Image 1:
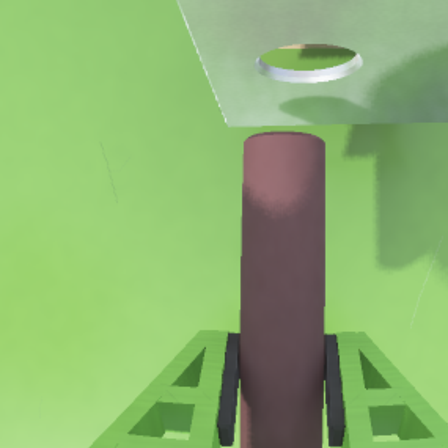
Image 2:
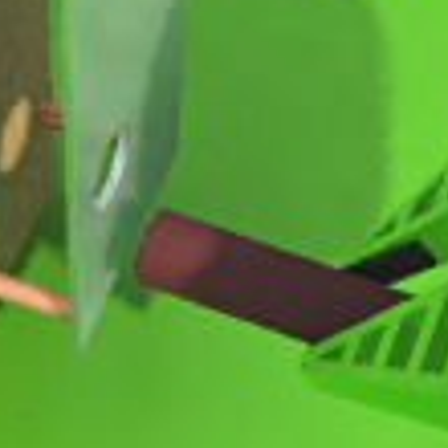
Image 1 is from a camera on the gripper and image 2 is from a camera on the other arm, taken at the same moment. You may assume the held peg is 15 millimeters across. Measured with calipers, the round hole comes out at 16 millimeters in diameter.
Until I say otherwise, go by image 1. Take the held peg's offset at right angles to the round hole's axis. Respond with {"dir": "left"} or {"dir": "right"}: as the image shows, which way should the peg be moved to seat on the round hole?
{"dir": "right"}
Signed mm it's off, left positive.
4.5 mm
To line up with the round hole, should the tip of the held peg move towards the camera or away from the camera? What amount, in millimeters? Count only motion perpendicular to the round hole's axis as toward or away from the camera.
towards, 14.9 mm
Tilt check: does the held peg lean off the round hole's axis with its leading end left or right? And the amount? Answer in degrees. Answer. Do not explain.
right, 2.1°
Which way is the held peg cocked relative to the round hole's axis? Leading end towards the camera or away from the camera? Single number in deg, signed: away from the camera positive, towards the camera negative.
0.1
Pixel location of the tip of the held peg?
(284, 139)
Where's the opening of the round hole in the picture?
(308, 65)
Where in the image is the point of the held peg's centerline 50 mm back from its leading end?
(281, 413)
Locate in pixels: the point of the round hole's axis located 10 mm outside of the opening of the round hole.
(310, 125)
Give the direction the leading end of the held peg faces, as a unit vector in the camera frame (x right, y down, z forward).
[0.01, -0.98, 0.22]
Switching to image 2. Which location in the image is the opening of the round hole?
(113, 164)
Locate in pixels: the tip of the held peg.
(148, 244)
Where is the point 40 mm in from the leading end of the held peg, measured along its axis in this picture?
(349, 315)
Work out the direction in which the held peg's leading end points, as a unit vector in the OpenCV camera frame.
[-0.92, -0.32, 0.23]
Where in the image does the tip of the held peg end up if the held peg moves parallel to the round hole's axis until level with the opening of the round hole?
(105, 230)
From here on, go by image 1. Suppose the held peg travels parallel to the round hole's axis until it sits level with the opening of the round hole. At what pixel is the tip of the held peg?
(283, 94)
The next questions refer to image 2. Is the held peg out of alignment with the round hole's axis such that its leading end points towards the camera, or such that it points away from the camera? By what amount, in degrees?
away, 1.3°
